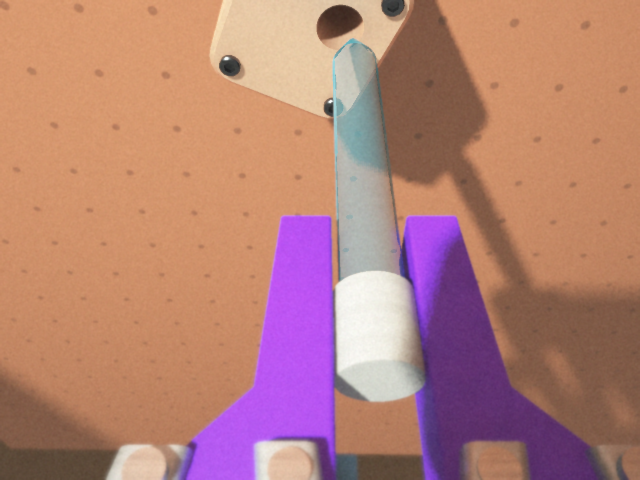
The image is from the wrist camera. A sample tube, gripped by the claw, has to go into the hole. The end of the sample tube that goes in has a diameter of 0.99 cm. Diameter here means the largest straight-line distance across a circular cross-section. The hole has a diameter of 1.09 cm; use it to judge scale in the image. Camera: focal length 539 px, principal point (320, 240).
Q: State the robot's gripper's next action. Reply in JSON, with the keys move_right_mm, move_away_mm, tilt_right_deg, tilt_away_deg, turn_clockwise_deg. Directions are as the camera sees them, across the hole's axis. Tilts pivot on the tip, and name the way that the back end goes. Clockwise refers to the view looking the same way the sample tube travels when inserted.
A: {"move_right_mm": -2.7, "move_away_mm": -3.8, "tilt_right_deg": 0, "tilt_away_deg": 0, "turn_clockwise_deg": 0}
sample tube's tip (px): (352, 43)
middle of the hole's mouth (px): (340, 28)
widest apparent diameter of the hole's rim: 48 px
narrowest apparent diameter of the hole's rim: 45 px
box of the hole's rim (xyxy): [316, 4, 363, 50]
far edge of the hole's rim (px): (341, 50)
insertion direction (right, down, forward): [0.00, -0.76, 0.66]
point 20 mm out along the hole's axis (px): (342, 77)
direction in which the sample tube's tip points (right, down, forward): [0.00, -0.75, 0.66]
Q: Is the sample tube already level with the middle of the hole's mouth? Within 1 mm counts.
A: yes
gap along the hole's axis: 0 mm
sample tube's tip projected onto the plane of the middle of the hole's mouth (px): (352, 42)
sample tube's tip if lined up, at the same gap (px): (340, 28)
